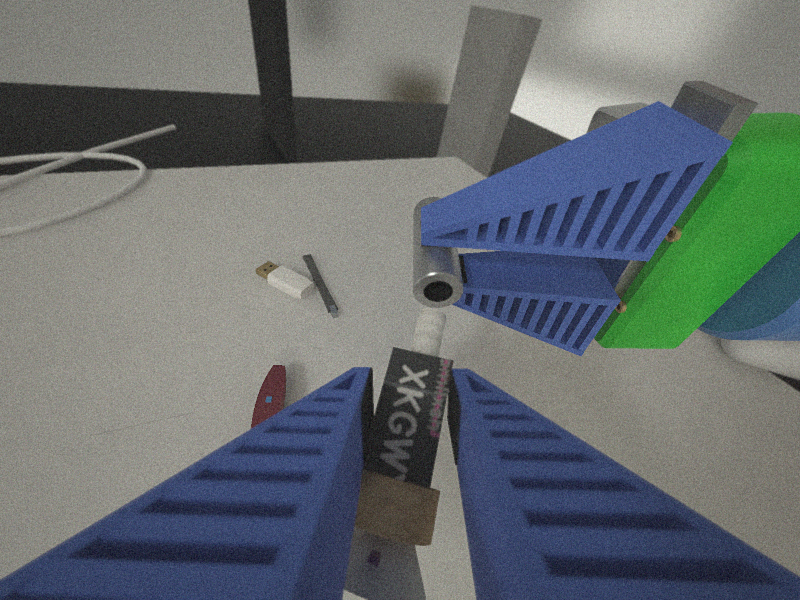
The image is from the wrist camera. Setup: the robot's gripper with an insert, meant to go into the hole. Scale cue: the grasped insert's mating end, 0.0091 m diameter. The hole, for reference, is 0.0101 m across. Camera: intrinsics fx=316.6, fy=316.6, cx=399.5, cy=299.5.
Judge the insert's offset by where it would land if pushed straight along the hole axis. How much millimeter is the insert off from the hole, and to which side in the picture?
2 mm to the left

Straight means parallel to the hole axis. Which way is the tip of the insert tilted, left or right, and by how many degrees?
Right, 15 degrees

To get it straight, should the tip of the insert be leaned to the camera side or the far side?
Lean it 14° to the far side.

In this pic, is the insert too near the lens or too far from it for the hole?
Too far

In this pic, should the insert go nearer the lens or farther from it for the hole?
Nearer
